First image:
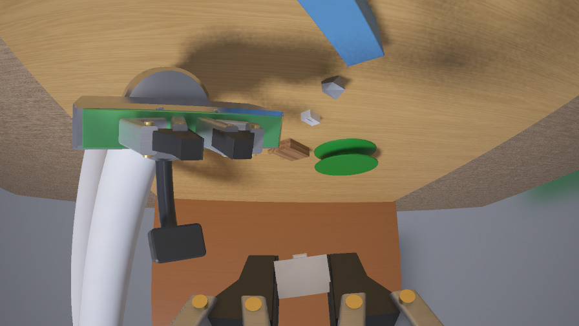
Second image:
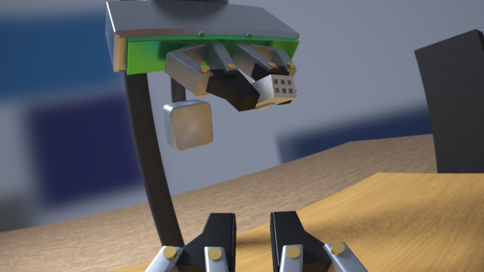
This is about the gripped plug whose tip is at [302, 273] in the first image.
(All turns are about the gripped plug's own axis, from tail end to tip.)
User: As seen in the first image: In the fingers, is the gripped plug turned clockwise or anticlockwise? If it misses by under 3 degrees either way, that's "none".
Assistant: Anticlockwise
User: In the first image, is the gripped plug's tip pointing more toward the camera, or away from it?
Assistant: Away
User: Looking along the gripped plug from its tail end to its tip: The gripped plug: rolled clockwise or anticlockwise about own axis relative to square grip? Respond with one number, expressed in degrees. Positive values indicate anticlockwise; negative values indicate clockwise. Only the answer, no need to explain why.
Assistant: 7
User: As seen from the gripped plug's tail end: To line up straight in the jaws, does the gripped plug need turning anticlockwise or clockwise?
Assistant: Clockwise
